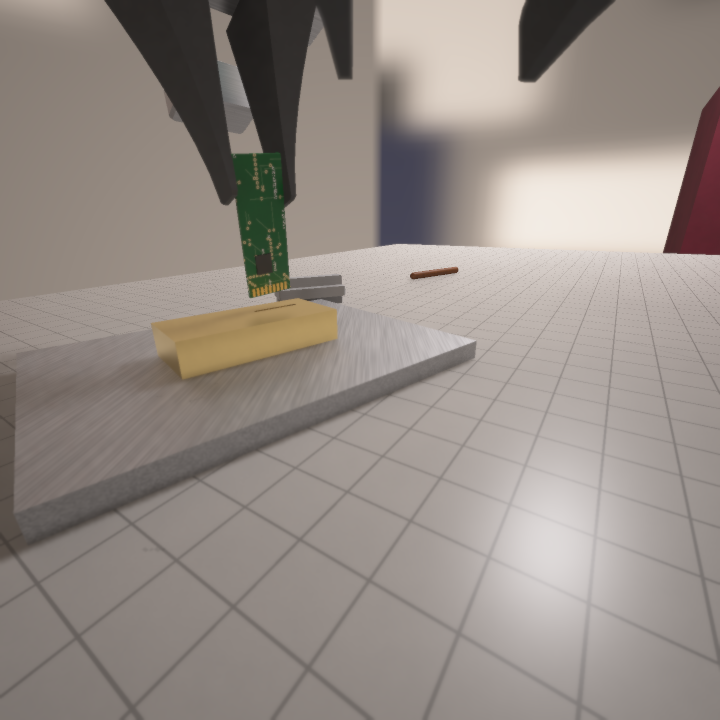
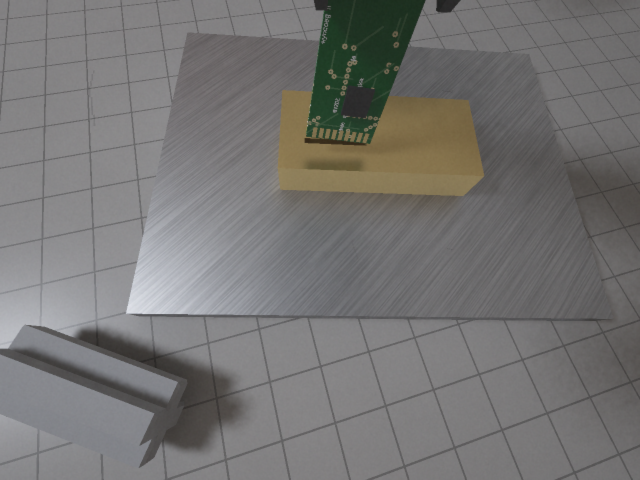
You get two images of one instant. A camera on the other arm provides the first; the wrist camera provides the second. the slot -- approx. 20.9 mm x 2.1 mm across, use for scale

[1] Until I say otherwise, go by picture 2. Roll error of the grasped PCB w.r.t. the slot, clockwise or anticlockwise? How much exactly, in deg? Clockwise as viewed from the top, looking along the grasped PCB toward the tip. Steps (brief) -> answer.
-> Across its tip, its midline runs from (305, 135) to (369, 142)
Matched to the slot, that would run from (305, 135) to (369, 142)
So it's rolled about 0°
So: 0°

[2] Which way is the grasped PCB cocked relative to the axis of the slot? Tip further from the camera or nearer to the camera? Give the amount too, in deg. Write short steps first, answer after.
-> Tip at (338, 139)
30 mm back along its center line: (365, 37)
If it were straight, that would be at (354, 50)
The difference has a component of 17.5 px further from the camera
At about 3.14 px/mm, that's 17.5 / 3.14 = 5.6 mm
Its top leans asin(5.6 / 30) = 11° that way, so its tip points nearer to the camera
So: 11° nearer

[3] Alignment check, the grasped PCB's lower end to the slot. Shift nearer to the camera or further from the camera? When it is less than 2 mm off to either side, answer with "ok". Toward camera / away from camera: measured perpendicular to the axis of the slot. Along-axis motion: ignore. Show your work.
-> Picture 2: tip at (338, 139), slot at (335, 141)
Picture 1: tip at (270, 292), slot at (275, 307)
Let g be the gap along the axis, d the offset away from picture 2's camera, and s the offset to the right in picture 2
s ≈ 0.6 mm
In picture 2 it looks 1.0 mm out along the axis: 0.62 g + 0.78 d = 1.0
In picture 1 it looks 6.9 mm out along the axis: 0.97 g - 0.21 d - 0.07 s = 6.9
Solving: g = 6.3 mm, d = -3.8 mm
So: Further

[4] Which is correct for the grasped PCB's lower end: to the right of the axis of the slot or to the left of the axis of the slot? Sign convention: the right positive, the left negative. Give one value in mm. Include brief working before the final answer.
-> Tip at (338, 139), slot at (335, 141)
Gap along the axis ≈ 6.3 mm
Pushed straight in, it lands at (335, 151)
Its miss has a component of 1.9 px to the right
Scale that way ≈ 2.98 px/mm
Offset = 1.9 / 2.98 = 0.6 mm
So: 0.6

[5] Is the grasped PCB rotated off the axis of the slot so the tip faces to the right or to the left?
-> Left
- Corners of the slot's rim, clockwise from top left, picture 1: (253, 311), (294, 303), (296, 304), (255, 311)
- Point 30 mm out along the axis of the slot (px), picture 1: (269, 239)
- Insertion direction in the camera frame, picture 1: [0.01, 0.93, 0.36]
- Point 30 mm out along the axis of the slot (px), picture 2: (349, 62)
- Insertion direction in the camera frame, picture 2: [-0.06, 0.34, 0.94]
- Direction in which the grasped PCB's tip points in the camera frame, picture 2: [-0.16, 0.50, 0.85]
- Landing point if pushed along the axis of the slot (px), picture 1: (271, 306)

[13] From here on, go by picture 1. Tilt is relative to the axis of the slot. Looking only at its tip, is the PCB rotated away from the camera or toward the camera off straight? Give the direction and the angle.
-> Away from the camera, 11°

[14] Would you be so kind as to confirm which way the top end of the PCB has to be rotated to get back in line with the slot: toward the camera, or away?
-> Away
